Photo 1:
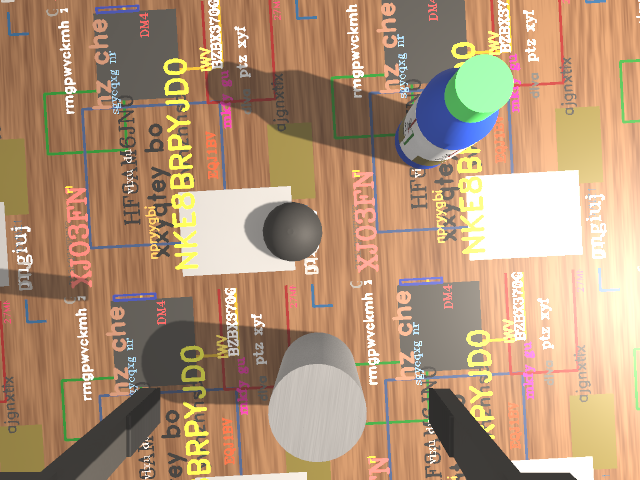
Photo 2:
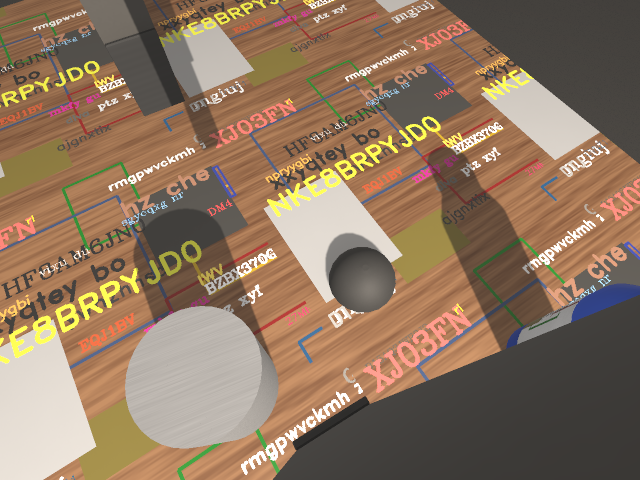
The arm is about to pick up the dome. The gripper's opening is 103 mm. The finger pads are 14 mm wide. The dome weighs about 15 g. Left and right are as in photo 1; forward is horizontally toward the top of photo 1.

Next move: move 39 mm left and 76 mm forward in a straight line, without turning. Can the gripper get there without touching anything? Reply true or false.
true
